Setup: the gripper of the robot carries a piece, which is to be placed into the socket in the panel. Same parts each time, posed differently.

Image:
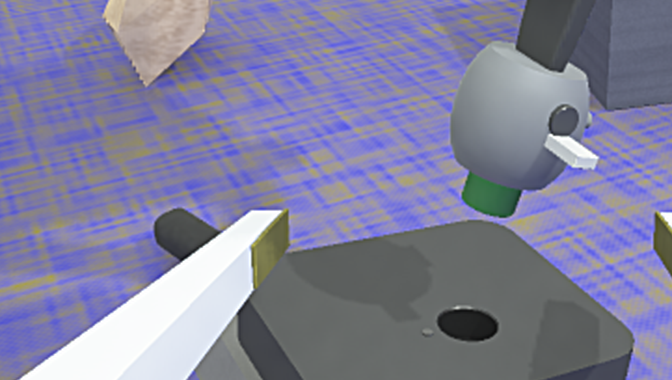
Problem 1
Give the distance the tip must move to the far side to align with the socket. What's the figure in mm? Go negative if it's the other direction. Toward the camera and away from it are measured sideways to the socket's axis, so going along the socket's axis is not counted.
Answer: 1

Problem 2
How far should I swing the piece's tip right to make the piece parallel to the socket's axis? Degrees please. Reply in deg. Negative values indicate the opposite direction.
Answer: 12

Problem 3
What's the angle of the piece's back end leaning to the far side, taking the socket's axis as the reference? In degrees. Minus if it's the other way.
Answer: 6

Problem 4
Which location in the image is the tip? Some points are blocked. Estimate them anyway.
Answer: [487, 205]

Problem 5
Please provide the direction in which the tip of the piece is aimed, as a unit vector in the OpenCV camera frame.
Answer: [-0.31, 0.87, 0.37]

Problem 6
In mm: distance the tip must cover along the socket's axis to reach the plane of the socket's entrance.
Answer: 26 mm

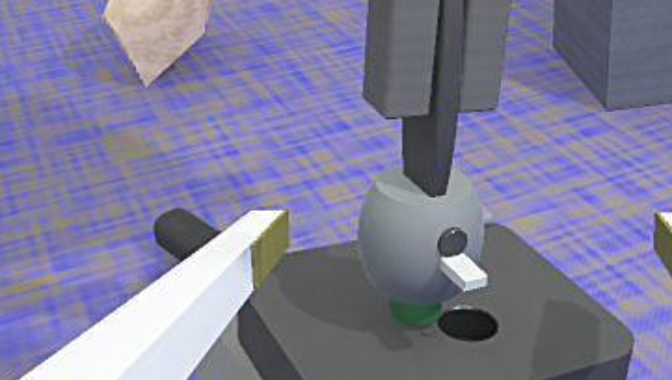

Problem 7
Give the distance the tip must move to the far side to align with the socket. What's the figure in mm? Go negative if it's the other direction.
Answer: 0

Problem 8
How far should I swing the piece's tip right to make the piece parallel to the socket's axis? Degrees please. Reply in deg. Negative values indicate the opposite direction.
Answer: -1

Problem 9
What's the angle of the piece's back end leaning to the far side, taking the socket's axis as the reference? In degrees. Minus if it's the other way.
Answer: -1

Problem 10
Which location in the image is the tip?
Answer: [415, 311]

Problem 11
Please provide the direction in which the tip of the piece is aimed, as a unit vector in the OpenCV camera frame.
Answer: [-0.09, 0.87, 0.48]

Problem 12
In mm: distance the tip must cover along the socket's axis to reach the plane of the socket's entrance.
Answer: 2 mm
